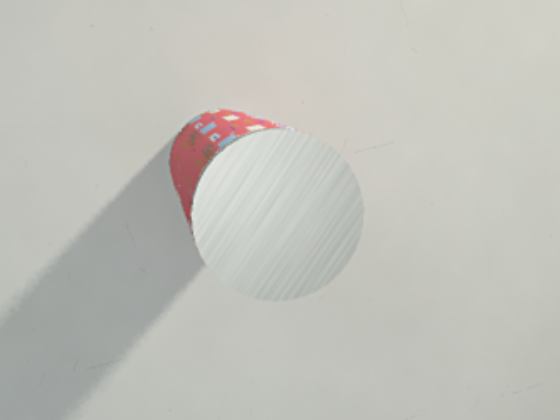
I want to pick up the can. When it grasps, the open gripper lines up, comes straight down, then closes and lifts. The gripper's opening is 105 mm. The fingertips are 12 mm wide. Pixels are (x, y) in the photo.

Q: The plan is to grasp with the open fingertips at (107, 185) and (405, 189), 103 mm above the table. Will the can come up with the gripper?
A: Yes.
